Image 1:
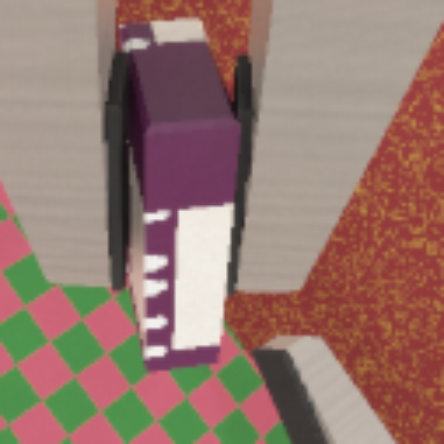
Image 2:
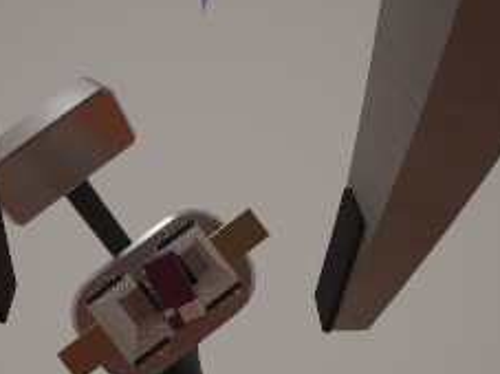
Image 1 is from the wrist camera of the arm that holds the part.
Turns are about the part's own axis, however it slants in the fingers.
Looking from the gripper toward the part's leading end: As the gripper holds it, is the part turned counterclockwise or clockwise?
counterclockwise

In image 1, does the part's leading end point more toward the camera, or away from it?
away

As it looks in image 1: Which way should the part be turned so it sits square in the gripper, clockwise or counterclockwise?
clockwise

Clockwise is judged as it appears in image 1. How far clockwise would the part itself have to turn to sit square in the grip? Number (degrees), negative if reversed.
12

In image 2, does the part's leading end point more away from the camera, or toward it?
toward

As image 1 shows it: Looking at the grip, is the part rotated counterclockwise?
yes
